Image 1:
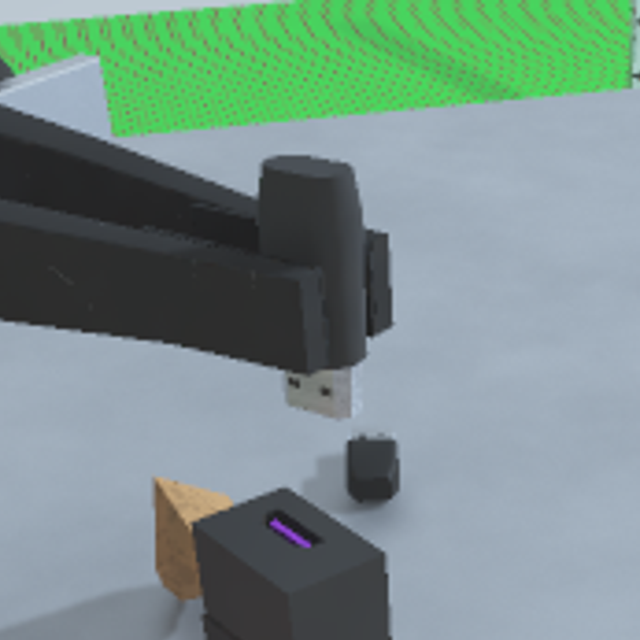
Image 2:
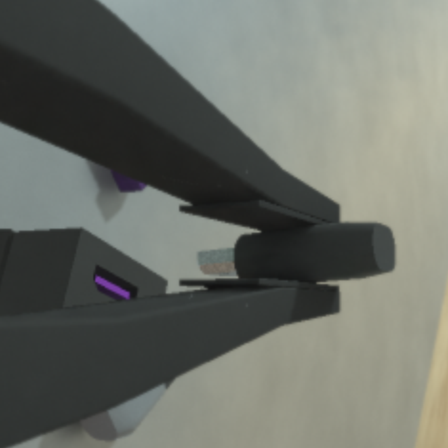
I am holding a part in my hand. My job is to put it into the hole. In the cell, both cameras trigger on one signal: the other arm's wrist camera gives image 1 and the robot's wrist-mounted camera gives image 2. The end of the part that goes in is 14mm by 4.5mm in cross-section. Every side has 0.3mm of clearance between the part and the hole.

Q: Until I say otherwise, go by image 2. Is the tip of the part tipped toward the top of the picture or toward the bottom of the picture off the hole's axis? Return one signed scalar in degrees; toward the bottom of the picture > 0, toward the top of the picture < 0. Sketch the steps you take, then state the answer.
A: Tip at (215, 265)
30 mm back along its center line: (349, 251)
If it were straight, that would be at (350, 261)
The difference has a component of 9.7 px toward the top of the picture
At about 5.23 px/mm, that's 9.7 / 5.23 = 1.9 mm
Its tail end leans asin(1.9 / 30) = 4° that way, so its tip points toward the bottom of the picture
Final answer: 4
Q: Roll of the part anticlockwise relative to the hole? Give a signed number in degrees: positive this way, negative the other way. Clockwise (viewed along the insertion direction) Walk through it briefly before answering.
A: Across its tip, its midline runs from (214, 254) to (215, 275)
Matched to the hole, that would run from (216, 255) to (214, 275)
So it's rolled about 18° anticlockwise
Final answer: 18
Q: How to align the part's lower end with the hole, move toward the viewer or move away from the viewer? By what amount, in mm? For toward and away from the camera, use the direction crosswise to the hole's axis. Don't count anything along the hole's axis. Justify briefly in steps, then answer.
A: Image 2: tip at (215, 265), hole at (115, 287)
Image 1: tip at (319, 408), hole at (289, 529)
Let g be the gap along the axis, d the offset away from image 2's camera, and s the offset downward in image 2
s ≈ -4.3 mm
In image 2 it looks 20.1 mm out along the axis: 0.77 g + 0.64 d + 0.01 s = 20.1
In image 1 it looks 18.7 mm out along the axis: 0.87 g - 0.3 d - 0.38 s = 18.7
Solving: g = 21.5 mm, d = 5.6 mm
Final answer: 5.6 mm toward
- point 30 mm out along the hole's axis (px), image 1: (271, 361)
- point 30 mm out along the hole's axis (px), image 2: (238, 285)
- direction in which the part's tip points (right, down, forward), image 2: [-0.92, 0.06, 0.39]
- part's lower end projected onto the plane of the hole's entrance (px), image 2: (131, 267)
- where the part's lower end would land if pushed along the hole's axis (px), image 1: (330, 526)
